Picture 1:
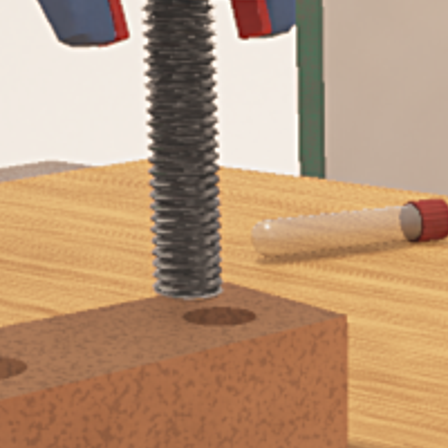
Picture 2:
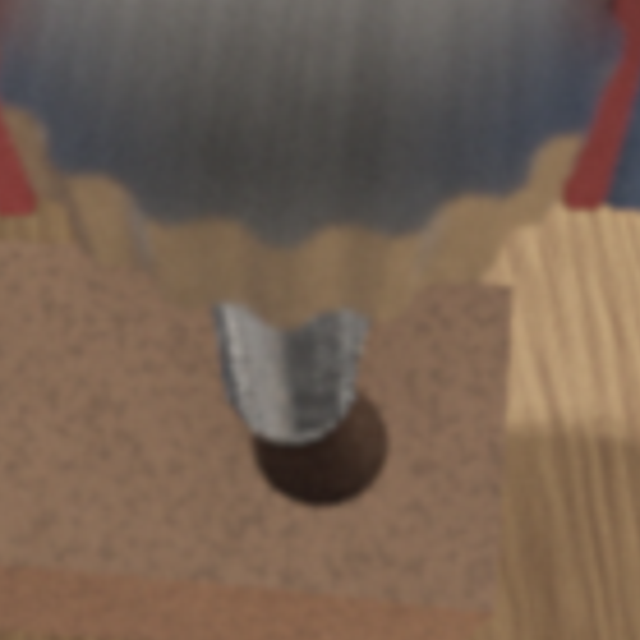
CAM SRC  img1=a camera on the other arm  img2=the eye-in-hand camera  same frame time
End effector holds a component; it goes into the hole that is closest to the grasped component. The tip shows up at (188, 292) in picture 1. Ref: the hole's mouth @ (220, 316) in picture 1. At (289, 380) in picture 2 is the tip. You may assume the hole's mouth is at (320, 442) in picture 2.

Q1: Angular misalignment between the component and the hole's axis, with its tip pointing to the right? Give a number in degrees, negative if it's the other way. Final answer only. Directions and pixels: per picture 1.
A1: -1.5
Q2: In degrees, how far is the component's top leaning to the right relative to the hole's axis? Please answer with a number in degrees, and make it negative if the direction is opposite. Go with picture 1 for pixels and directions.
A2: 1.5
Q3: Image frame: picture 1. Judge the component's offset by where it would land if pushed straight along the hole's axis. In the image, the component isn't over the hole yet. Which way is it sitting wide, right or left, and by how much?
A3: Left, 5.1 mm
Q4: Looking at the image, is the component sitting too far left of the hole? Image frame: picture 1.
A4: Yes
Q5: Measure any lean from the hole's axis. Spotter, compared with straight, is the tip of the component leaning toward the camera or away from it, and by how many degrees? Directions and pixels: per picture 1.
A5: Away from the camera, 2.4°
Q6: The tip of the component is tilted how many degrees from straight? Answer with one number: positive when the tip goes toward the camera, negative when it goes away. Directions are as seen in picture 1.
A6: -2.4°
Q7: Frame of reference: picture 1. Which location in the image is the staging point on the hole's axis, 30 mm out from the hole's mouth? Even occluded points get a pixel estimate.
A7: (210, 138)
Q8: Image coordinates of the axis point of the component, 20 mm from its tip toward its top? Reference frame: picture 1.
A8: (184, 175)
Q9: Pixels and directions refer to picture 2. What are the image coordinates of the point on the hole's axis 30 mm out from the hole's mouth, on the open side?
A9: (339, 298)
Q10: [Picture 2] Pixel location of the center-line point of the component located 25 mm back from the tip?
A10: (293, 263)
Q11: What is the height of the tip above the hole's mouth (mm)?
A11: 4.0
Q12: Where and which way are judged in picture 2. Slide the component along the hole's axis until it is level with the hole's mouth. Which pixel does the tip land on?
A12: (289, 396)
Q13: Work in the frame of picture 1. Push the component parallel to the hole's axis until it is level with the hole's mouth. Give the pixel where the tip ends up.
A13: (189, 315)
